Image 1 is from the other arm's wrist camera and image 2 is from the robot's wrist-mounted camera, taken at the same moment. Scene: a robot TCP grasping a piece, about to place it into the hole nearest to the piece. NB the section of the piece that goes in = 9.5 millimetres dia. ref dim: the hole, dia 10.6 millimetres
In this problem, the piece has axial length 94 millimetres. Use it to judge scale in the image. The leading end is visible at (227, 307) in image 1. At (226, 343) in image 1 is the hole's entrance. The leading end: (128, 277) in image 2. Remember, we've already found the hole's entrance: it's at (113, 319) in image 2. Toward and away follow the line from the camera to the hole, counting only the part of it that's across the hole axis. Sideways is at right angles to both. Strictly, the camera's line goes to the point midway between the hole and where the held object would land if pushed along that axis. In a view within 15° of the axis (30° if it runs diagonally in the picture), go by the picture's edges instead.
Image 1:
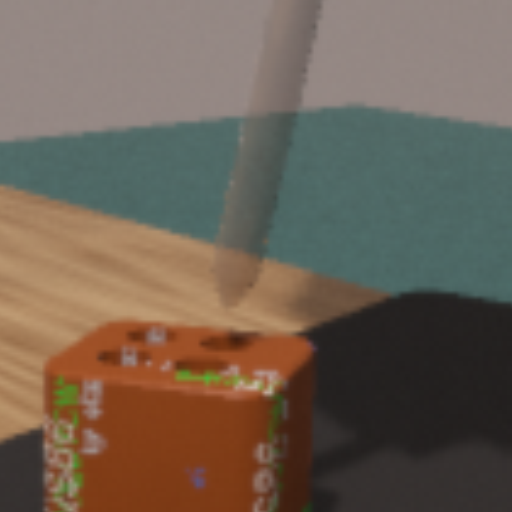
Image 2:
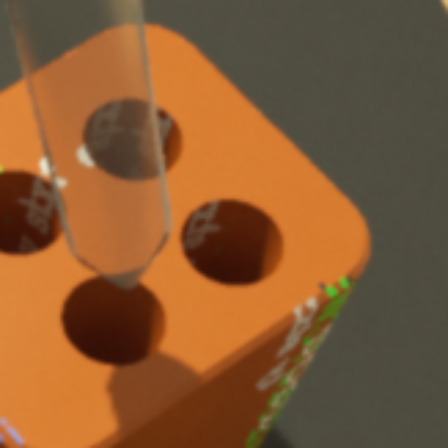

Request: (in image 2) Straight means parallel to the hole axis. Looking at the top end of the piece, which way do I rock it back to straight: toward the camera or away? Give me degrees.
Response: Away from the camera, 7°
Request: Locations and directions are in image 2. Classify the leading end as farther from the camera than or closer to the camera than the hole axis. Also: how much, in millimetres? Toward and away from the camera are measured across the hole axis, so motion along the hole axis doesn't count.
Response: Closer, 0.1 mm
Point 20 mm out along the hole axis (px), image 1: (227, 246)
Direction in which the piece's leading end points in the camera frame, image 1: [-0.16, 0.89, 0.42]
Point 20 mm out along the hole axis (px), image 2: (156, 195)
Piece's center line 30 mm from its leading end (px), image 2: (87, 73)
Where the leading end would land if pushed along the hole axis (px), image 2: (113, 320)
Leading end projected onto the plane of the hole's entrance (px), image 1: (226, 343)
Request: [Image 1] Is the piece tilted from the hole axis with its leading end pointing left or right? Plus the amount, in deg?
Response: Left, 11°
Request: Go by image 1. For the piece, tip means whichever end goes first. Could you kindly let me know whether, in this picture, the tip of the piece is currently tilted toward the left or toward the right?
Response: The tip is tilted toward the left.
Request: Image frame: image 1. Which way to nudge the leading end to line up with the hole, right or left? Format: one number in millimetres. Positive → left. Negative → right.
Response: 0.0
